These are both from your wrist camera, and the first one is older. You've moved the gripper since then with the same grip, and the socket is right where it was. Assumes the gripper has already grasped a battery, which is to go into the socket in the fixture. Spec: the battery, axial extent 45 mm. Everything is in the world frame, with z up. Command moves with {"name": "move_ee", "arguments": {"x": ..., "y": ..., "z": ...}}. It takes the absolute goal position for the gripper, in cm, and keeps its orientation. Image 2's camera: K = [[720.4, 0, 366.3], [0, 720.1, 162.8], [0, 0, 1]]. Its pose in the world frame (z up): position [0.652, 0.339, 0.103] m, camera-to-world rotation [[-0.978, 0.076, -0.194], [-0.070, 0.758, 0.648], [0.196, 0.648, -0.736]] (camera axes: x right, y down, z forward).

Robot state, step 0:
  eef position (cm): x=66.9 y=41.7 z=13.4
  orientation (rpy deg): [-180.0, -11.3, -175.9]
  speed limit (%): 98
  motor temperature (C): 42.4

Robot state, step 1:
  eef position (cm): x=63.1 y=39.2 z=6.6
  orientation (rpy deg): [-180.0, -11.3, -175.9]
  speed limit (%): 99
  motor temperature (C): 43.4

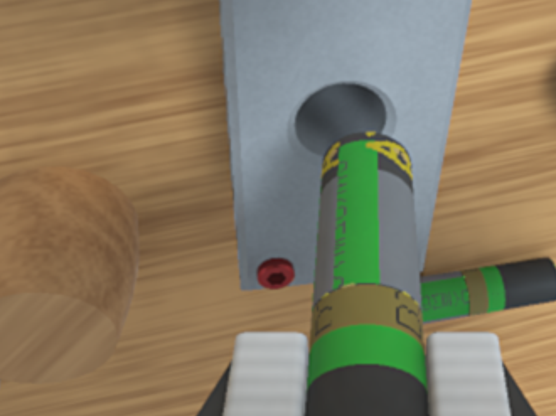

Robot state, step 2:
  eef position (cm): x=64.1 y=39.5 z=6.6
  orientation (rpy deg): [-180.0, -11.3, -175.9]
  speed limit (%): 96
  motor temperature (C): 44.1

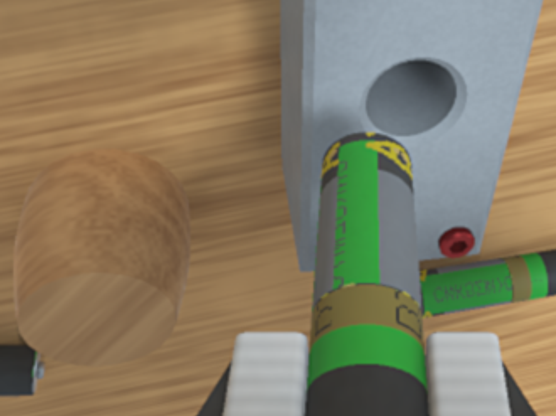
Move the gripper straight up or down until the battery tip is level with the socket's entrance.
{"name": "move_ee", "arguments": {"x": 64.1, "y": 39.5, "z": 5.3}}
